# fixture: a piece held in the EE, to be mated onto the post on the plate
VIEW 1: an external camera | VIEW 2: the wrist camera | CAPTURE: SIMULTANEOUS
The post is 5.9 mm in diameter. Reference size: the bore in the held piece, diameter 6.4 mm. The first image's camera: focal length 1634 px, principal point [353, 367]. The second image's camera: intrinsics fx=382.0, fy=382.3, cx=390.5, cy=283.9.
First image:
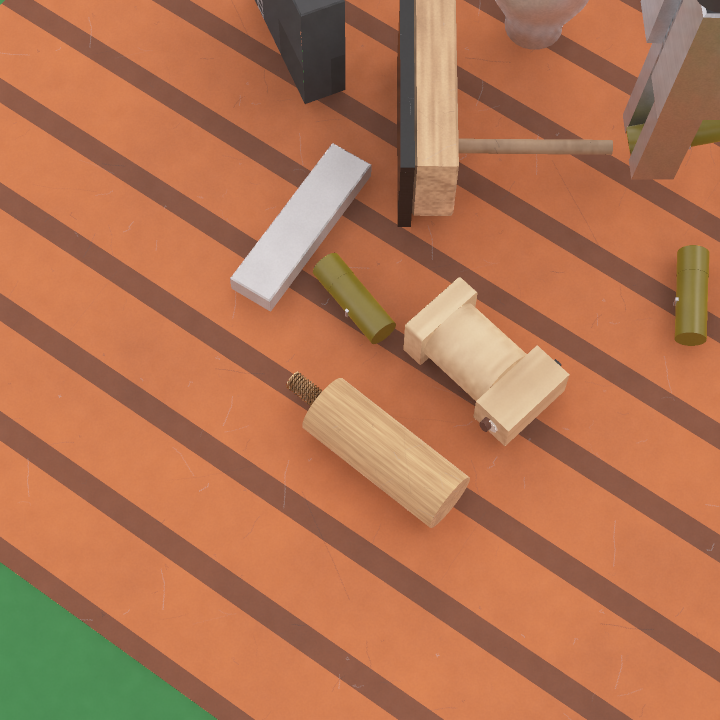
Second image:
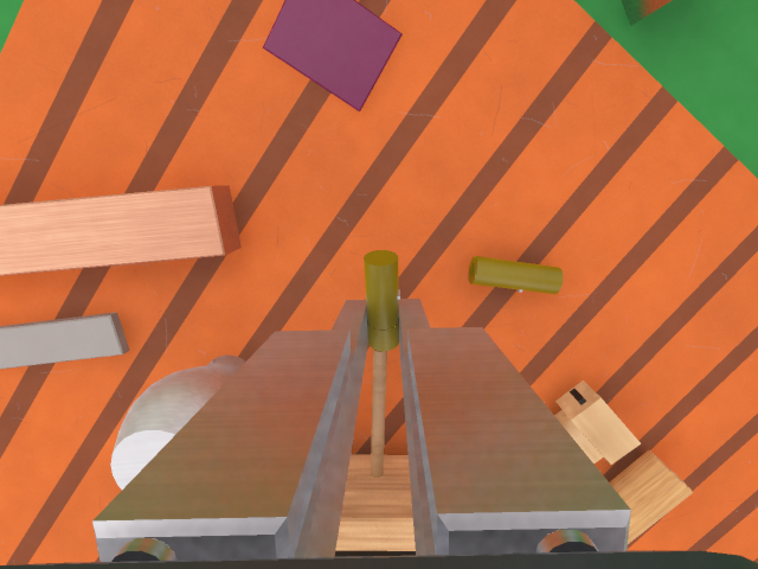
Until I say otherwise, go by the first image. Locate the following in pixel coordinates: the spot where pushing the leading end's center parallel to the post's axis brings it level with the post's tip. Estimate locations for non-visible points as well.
[614, 142]
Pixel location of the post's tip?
[611, 147]
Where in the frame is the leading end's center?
[629, 142]
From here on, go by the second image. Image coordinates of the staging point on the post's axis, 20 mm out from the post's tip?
[381, 304]
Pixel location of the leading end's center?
[383, 341]
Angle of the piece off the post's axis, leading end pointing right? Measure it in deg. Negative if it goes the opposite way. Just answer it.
+3
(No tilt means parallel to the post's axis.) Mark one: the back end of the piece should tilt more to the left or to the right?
right
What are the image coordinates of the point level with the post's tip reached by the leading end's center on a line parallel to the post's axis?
[383, 354]
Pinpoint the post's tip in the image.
[380, 348]
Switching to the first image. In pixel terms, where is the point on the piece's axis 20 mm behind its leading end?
[679, 133]
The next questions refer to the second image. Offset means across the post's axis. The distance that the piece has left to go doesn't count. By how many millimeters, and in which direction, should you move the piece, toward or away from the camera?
6 mm away from the camera
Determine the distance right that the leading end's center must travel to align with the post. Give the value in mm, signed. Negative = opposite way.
-1
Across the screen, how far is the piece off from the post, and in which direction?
1 mm to the right
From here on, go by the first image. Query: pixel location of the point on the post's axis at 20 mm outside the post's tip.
[661, 147]
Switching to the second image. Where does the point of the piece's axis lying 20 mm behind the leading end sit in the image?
[382, 300]
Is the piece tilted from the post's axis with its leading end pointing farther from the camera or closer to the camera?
Farther
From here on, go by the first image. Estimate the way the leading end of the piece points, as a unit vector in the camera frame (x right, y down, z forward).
[-0.96, 0.15, 0.24]
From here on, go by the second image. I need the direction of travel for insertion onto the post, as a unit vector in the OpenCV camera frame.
[-0.03, 0.97, 0.26]
